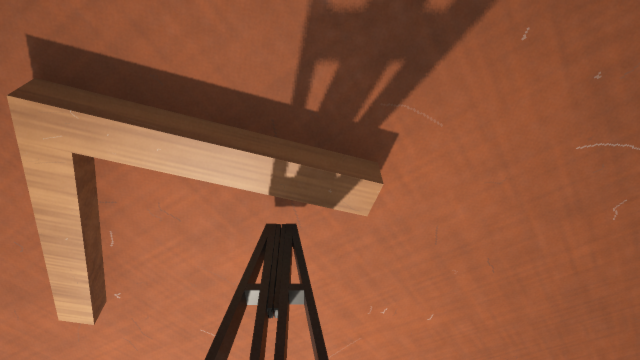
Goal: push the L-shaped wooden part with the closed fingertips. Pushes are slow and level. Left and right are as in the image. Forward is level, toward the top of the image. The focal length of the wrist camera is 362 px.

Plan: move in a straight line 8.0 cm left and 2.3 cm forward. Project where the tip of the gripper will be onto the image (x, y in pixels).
(25, 180)

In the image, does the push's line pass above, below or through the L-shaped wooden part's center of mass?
Through it

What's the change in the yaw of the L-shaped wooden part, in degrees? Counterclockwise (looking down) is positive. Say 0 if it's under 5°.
0

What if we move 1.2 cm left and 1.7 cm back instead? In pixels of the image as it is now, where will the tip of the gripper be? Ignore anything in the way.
(253, 260)

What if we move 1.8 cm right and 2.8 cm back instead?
(330, 277)

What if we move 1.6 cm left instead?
(236, 228)
